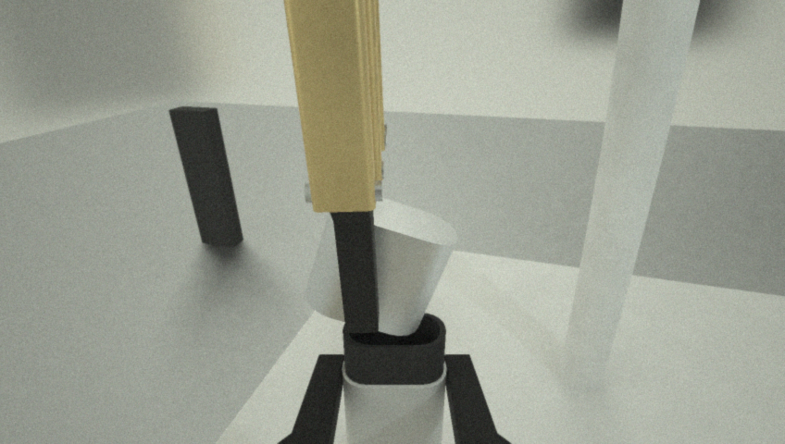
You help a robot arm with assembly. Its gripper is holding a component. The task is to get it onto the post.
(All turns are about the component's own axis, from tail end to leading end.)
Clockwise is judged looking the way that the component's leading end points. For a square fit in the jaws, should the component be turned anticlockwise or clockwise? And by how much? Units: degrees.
0°
